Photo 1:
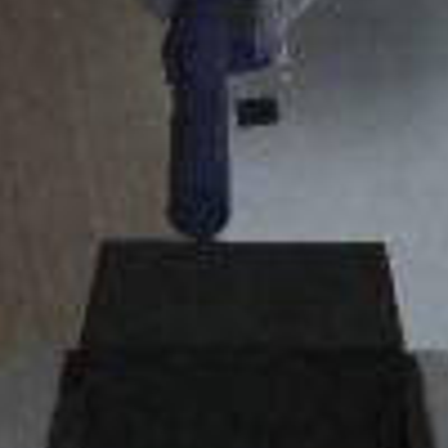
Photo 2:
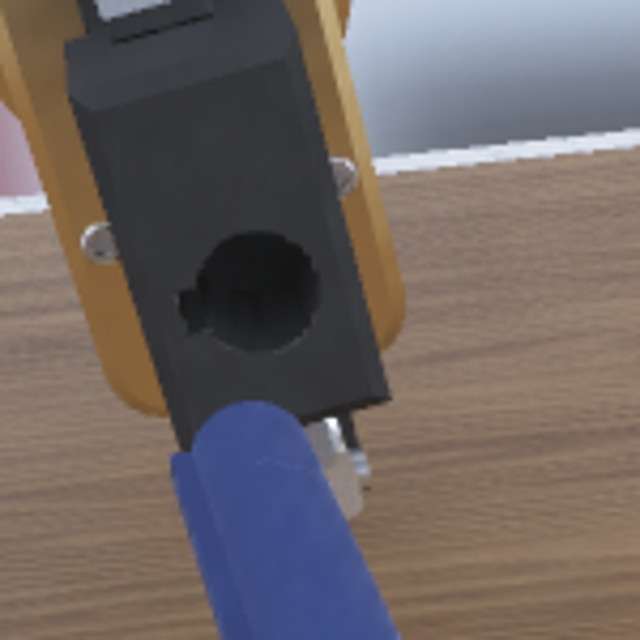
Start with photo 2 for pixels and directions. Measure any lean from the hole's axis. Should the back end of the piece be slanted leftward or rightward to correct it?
It should be slanted leftward.
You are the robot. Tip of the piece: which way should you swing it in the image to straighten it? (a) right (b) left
a
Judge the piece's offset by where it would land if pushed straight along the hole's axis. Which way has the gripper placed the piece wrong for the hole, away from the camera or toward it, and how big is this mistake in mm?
Away from the camera, 3 mm.
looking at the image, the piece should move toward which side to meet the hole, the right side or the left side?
the right side
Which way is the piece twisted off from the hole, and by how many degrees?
Clockwise, 11°
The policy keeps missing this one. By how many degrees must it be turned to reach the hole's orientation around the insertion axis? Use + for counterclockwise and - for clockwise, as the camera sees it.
11°
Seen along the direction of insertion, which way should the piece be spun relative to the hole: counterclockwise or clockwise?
It should be spun counterclockwise.
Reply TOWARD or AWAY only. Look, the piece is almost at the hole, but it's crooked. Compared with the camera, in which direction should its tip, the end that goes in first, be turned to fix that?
AWAY
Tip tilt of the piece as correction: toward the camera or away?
As correction, the tip should be tilted 2° away from the camera.
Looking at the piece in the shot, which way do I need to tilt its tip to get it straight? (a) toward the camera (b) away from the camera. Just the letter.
b
